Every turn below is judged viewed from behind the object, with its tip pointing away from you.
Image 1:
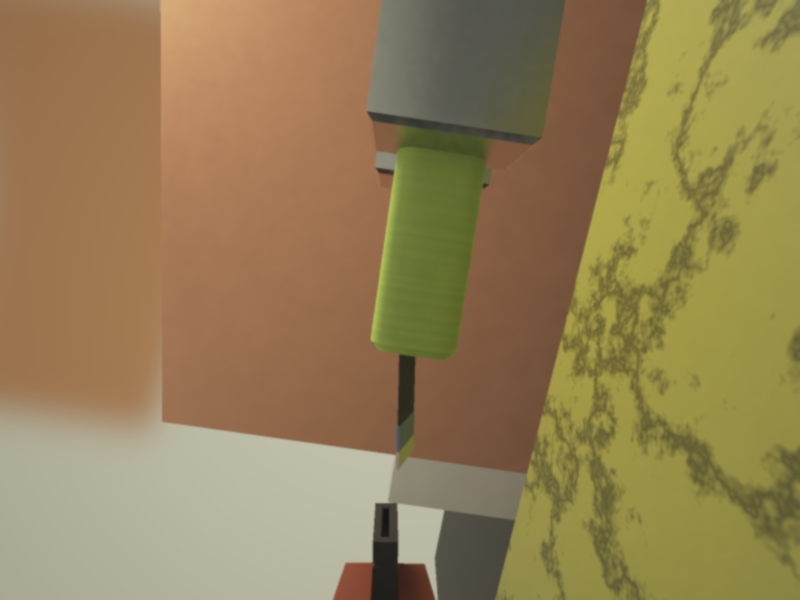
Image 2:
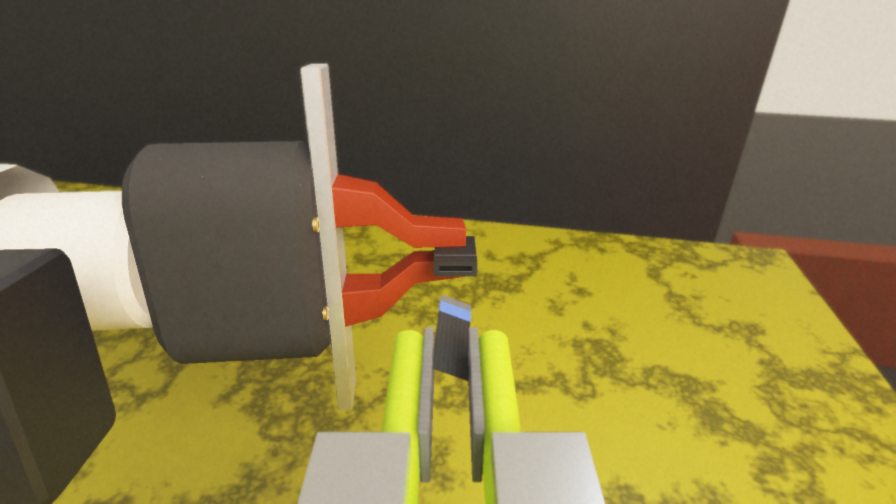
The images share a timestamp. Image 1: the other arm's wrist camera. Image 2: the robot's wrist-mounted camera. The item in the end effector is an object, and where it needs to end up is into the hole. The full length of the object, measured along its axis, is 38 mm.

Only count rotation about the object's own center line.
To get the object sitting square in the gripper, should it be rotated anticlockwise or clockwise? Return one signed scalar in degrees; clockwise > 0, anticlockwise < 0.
-21
